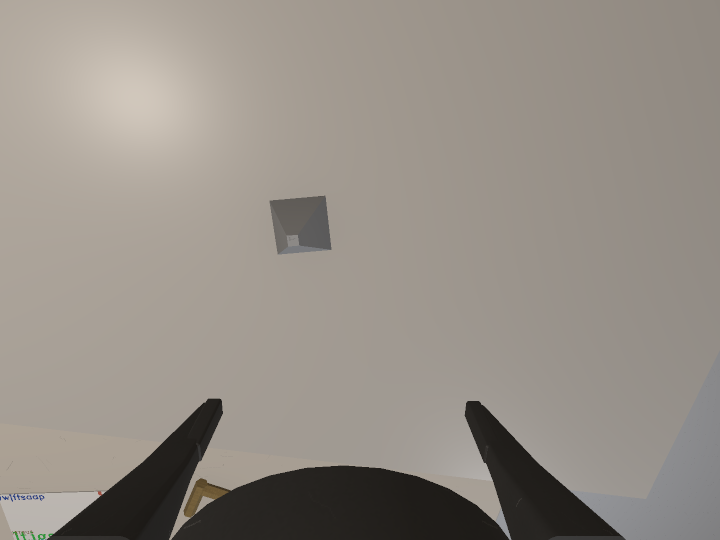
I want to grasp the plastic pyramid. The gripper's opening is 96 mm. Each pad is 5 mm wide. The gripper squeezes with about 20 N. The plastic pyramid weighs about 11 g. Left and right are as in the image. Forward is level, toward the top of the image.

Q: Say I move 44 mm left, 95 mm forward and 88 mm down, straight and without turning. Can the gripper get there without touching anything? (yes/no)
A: no

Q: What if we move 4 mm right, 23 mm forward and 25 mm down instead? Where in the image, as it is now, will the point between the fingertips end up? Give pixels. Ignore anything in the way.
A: [353, 326]

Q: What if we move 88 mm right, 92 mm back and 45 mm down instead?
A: [500, 490]

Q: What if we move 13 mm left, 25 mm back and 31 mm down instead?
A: [319, 410]

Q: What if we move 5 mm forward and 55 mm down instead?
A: [346, 331]

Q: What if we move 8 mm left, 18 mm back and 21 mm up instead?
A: [321, 484]

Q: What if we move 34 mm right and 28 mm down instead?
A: [419, 368]

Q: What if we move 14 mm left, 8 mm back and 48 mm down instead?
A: [319, 362]

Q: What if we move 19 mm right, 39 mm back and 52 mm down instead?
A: [380, 407]
